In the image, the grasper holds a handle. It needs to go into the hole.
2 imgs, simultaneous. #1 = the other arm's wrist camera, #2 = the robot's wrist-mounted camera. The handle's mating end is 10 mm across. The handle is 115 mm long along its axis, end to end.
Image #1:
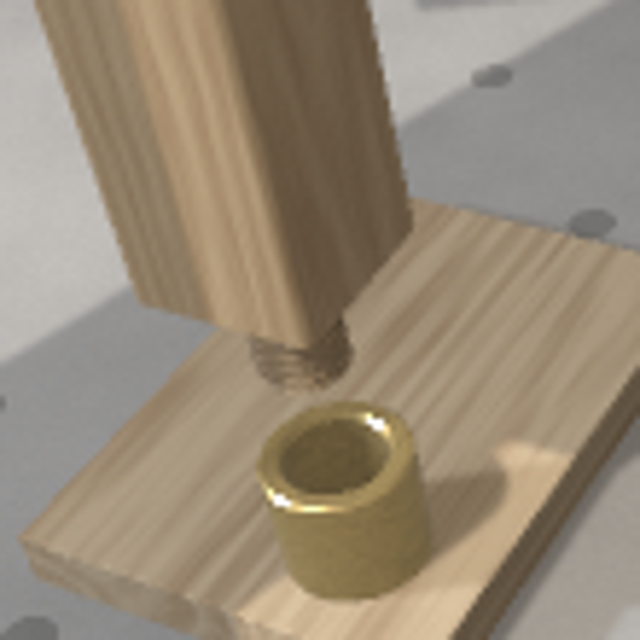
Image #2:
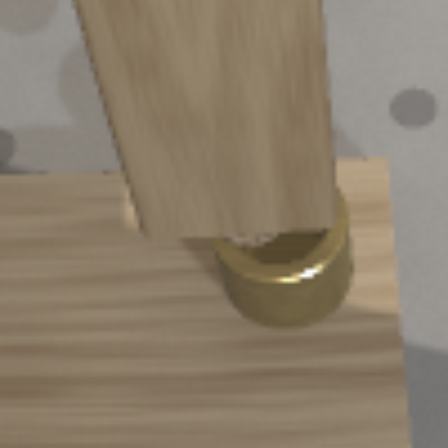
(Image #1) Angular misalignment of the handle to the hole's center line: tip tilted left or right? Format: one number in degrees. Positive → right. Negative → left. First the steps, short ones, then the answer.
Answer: Tip at (305, 363)
30 mm back along its center line: (236, 110)
If it were straight, that would be at (237, 108)
The difference has a component of 1.3 px left
At about 11.46 px/mm, that's 1.3 / 11.46 = 0.1 mm
Its back end leans asin(0.1 / 30) = 0° that way
So: 0
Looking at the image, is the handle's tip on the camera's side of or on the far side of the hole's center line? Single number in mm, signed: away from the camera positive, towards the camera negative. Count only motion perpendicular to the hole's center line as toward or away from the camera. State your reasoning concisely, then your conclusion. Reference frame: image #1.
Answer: Image #1: tip at (305, 363), hole at (335, 452)
Image #2: tip at (247, 209), hole at (278, 218)
Let g be the gap along the axis, d the offset away from image #1's camera, and s the offset to the right in image #1
s ≈ -0.6 mm
In image #1 it looks 9.4 mm out along the axis: 0.74 g + 0.67 d = 9.4
In image #2 it looks 1.6 mm out along the axis: 0.47 g - 0.51 d + 0.72 s = 1.6
Solving: g = 8.9 mm, d = 4.2 mm
So: 4.2
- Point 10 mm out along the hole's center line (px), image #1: (316, 380)
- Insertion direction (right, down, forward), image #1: [0.06, 0.69, 0.73]
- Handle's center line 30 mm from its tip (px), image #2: (220, 58)
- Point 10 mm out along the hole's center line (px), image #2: (271, 177)
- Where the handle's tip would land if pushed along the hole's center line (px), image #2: (255, 244)
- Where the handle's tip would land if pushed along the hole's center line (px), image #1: (322, 427)
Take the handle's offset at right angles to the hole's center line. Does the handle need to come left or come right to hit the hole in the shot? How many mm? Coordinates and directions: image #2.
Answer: Right, 3.2 mm
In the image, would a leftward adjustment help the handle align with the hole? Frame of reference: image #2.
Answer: No
